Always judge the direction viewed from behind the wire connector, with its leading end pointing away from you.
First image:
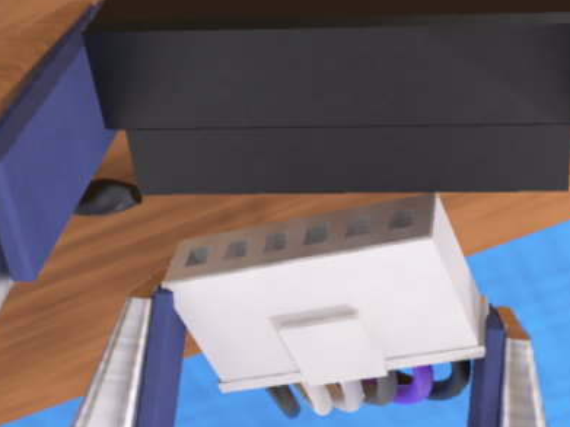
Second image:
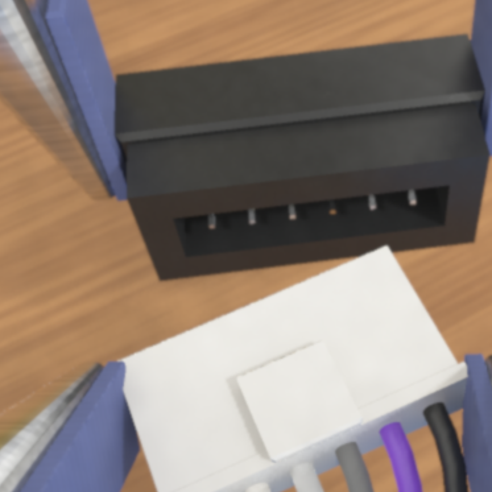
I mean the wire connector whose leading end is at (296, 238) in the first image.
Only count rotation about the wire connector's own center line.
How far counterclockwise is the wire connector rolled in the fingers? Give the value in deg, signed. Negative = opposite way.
3
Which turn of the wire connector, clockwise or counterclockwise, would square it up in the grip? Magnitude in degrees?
3 degrees clockwise
